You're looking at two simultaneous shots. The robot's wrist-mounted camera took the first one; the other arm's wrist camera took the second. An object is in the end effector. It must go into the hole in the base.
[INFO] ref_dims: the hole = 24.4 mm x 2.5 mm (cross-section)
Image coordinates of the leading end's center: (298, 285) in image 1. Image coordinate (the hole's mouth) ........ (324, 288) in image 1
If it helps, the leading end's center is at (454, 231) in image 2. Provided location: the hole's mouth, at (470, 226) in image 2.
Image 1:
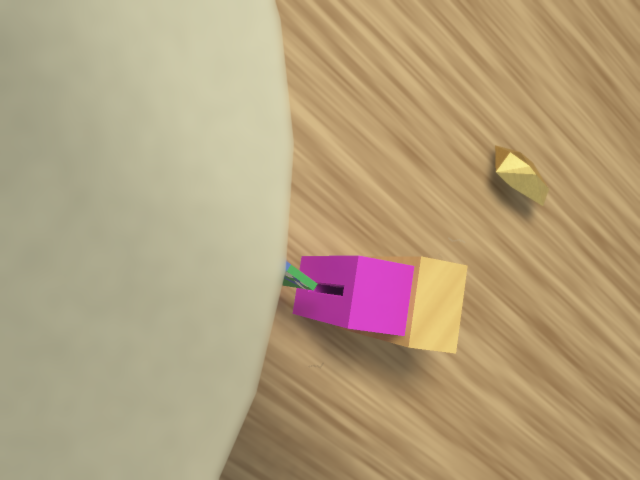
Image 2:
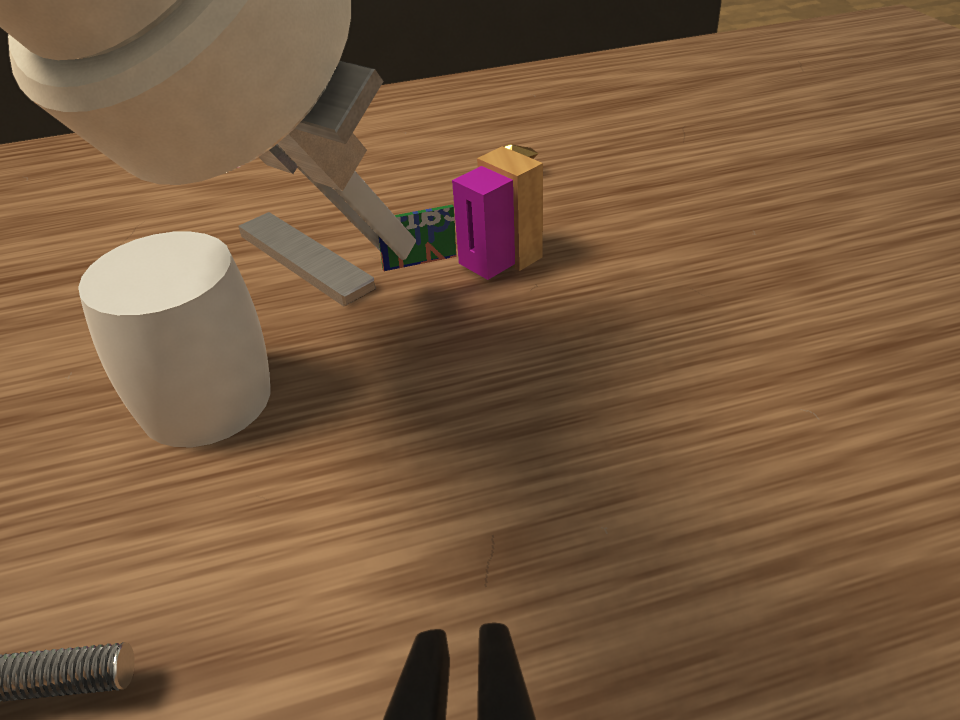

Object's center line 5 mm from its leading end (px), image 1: (284, 275)
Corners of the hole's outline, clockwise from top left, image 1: (309, 282), (343, 286), (342, 295), (308, 291)
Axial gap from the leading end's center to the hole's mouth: 9 mm

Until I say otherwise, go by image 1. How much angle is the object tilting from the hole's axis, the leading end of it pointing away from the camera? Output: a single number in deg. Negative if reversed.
1
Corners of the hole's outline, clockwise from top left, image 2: (466, 200), (470, 202), (474, 252), (470, 250)
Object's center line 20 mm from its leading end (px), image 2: (408, 240)

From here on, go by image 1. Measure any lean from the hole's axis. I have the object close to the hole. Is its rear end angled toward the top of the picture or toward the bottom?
Top
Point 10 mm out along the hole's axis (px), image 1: (292, 283)
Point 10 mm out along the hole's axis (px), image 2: (452, 236)

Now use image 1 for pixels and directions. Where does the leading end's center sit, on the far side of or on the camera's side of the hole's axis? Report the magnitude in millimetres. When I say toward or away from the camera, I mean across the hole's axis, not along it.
2 mm to the camera's side
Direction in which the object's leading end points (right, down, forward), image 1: [0.75, 0.57, 0.32]
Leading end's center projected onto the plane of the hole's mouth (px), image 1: (327, 289)
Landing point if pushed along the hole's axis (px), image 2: (470, 222)
